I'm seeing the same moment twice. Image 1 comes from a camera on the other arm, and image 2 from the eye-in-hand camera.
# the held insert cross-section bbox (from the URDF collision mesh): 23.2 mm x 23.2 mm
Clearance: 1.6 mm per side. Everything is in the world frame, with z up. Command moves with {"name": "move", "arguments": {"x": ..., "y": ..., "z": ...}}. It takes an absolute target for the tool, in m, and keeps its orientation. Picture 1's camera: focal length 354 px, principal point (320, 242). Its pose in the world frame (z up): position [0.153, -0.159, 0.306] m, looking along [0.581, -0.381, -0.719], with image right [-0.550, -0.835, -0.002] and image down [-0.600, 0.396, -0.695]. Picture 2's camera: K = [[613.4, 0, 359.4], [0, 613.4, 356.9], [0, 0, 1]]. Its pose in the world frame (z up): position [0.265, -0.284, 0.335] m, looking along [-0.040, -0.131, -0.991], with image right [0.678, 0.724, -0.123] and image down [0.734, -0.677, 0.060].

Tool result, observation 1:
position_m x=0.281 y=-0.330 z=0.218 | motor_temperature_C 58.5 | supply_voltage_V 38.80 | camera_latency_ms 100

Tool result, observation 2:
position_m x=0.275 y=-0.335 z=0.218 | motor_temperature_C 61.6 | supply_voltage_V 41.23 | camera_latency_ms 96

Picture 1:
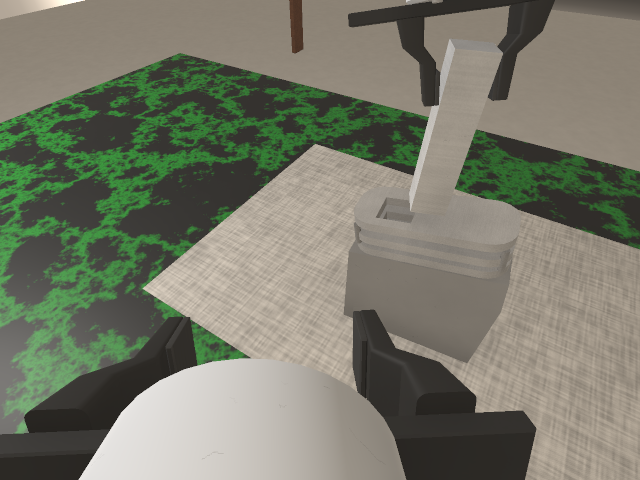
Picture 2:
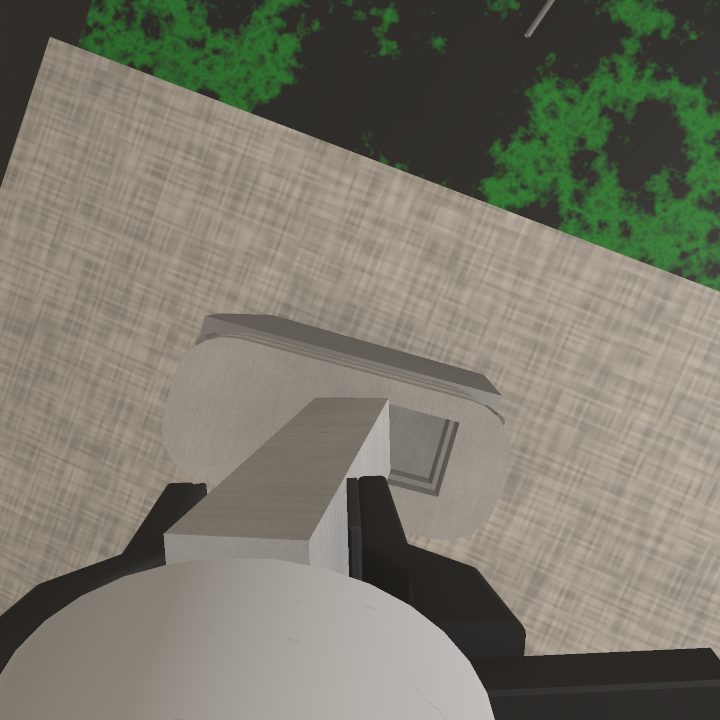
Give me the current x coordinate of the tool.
0.275 m

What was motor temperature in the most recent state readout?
61.6 C

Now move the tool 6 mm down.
{"name": "move", "arguments": {"x": 0.275, "y": -0.335, "z": 0.212}}

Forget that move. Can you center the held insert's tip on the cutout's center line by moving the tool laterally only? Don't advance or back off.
{"name": "move", "arguments": {"x": 0.294, "y": -0.326, "z": 0.215}}
